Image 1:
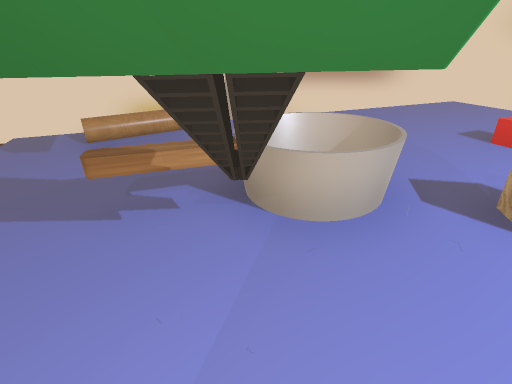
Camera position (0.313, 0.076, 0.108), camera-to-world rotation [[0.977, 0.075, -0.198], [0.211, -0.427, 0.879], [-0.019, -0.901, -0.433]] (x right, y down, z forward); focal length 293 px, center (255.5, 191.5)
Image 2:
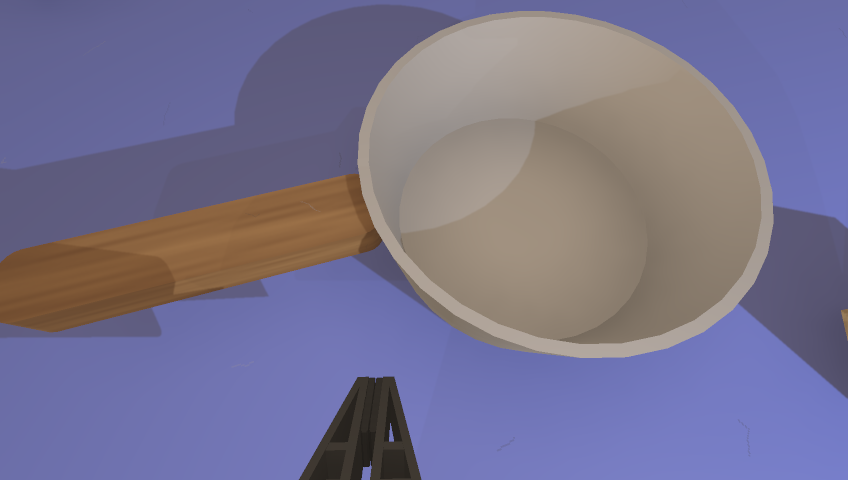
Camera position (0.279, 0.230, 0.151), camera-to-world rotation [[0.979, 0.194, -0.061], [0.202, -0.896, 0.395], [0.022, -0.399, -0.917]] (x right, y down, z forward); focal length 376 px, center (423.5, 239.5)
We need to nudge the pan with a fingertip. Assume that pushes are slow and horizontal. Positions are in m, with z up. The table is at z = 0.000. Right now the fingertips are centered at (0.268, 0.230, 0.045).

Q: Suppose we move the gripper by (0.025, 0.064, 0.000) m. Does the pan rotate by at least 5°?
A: No

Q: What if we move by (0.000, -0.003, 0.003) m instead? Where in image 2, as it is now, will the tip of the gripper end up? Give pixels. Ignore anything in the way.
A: (372, 404)

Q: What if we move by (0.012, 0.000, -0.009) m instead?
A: (422, 404)

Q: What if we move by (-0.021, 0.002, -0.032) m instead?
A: (328, 378)

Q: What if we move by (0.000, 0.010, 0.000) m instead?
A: (386, 354)

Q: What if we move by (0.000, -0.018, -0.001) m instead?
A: (359, 470)

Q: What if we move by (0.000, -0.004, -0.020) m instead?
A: (379, 410)
